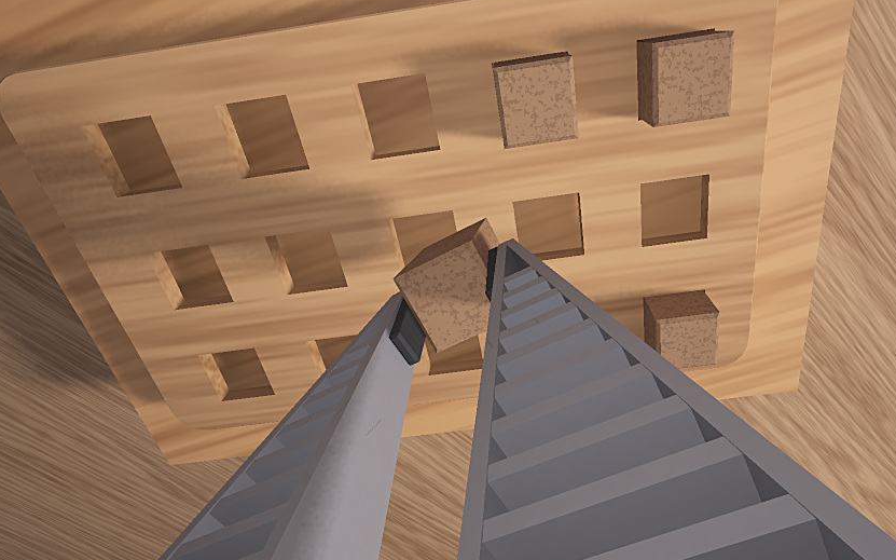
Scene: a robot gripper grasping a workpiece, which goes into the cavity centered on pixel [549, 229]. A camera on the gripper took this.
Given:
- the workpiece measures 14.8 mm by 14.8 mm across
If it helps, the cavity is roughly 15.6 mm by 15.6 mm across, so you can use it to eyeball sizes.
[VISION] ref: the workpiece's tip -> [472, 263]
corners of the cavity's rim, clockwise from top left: [511, 201], [579, 192], [584, 254], [520, 263]
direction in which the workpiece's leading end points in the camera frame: [0.05, -0.31, 0.95]
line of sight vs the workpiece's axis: 16°
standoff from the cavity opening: 15.0 mm
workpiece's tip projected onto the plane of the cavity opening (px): [475, 237]
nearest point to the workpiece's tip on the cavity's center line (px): [554, 253]
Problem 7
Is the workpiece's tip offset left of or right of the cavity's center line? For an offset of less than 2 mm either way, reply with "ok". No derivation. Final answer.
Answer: left
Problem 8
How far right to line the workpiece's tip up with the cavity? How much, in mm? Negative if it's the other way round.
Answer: +17.5
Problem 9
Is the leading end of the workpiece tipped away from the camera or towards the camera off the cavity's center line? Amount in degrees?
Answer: 10° away
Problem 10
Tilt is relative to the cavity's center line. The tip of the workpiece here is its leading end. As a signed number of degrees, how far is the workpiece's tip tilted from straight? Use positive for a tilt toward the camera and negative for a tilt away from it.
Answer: -10°
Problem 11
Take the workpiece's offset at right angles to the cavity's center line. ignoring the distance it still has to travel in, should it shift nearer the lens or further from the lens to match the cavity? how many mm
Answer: nearer the lens, 1.6 mm
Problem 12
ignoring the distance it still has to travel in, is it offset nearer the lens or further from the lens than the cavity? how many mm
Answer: further from the lens, 1.6 mm
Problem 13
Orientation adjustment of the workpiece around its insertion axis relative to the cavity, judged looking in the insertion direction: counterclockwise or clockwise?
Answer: clockwise
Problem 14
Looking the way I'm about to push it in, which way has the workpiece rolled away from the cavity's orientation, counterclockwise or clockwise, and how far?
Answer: Counterclockwise, 19°.
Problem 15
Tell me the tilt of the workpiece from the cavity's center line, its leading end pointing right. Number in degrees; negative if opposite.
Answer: +4
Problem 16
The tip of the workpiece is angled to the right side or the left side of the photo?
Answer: It is angled to the right side.
